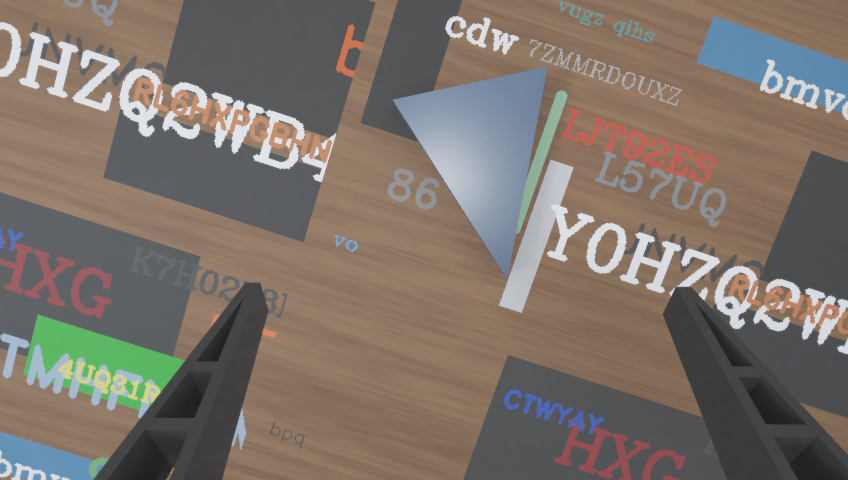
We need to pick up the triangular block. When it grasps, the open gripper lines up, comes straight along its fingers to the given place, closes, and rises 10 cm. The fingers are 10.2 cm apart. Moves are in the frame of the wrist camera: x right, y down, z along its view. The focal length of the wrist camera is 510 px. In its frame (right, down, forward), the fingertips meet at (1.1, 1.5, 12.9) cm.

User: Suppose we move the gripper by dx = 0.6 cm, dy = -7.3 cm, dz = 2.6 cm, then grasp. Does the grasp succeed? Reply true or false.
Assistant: false

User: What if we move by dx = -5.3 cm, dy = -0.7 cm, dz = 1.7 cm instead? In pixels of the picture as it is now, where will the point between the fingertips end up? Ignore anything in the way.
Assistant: (277, 266)

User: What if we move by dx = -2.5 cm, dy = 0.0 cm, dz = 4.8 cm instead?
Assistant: (383, 282)
